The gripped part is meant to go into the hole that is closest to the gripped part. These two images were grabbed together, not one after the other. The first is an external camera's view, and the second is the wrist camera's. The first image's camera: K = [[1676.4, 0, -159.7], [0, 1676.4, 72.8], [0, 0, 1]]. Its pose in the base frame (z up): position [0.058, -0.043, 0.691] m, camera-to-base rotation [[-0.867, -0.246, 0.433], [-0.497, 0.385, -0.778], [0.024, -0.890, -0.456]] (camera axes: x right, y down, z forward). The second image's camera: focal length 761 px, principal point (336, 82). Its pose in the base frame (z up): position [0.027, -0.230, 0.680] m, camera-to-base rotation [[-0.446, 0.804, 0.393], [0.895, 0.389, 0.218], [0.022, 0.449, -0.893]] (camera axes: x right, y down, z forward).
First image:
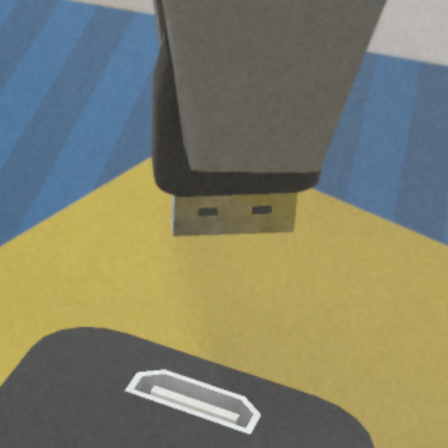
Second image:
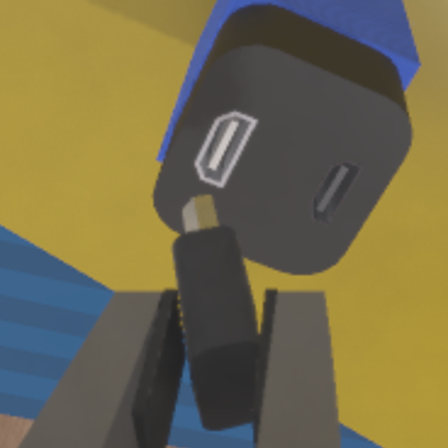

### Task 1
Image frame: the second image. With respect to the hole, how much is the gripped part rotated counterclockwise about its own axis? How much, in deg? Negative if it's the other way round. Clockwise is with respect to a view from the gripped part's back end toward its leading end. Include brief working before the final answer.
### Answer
Across its leading end, its midline runs from (185, 232) to (214, 227)
Matched to the hole, that would run from (185, 227) to (213, 232)
So it's rolled about 27° counterclockwise
So: 27

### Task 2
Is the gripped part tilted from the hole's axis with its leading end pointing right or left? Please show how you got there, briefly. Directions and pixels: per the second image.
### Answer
Leading end at (199, 230)
20 mm back along its center line: (220, 333)
If it were straight, that would be at (178, 326)
The difference has a component of 42.5 px right
At about 7.68 px/mm, that's 42.5 / 7.68 = 5.5 mm
Its back end leans asin(5.5 / 20) = 16° that way, so its leading end points left
So: Left

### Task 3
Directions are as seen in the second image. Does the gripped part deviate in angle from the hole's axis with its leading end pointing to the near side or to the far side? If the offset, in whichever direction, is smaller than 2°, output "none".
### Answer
Near side

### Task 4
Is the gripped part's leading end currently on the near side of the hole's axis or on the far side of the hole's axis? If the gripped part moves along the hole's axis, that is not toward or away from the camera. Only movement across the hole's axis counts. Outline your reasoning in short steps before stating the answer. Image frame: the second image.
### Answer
The second image: leading end at (199, 230), hole at (222, 147)
The first image: leading end at (230, 221), hole at (195, 397)
Let g be the gap along the axis, d the offset away from the second image's camera, and s the offset to the right in the second image
s ≈ -0.8 mm
In the second image it looks 13.0 mm out along the axis: 0.53 g + 0.85 d = 13.0
In the first image it looks 21.1 mm out along the axis: 0.8 g + 0.02 d - 0.6 s = 21.1
Solving: g = 25.8 mm, d = -0.8 mm
So: Near side
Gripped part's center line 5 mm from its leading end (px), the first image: (232, 192)
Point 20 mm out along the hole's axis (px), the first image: (215, 264)
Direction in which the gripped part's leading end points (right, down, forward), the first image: [0.10, 0.74, 0.66]
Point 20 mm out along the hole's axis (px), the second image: (208, 213)
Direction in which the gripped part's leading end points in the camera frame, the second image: [-0.28, -0.53, 0.80]
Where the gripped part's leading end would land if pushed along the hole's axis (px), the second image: (219, 142)
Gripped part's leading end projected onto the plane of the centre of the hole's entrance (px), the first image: (204, 395)
